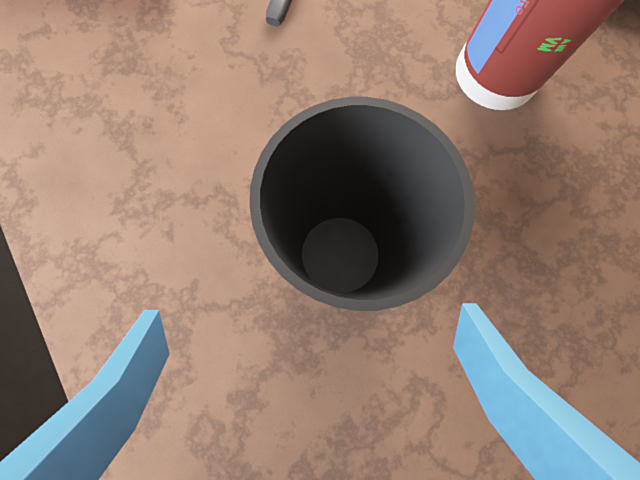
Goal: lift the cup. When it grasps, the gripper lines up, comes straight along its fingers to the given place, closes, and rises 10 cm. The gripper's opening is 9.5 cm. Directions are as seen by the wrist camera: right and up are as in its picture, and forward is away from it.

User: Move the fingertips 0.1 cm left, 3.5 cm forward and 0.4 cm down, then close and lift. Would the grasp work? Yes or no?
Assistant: No

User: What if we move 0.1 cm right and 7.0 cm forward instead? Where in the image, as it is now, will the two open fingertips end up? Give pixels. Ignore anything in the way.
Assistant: (223, 299) and (408, 295)

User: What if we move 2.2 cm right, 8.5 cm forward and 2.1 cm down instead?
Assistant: (269, 332) and (441, 328)

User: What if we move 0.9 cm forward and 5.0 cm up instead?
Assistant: (175, 182) and (447, 178)

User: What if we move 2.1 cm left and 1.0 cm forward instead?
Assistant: (115, 325) and (387, 320)

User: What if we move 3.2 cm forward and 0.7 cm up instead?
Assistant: (198, 295) and (429, 291)

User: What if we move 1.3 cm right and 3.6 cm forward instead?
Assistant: (231, 311) and (456, 306)

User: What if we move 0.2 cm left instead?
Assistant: (157, 331) and (450, 325)
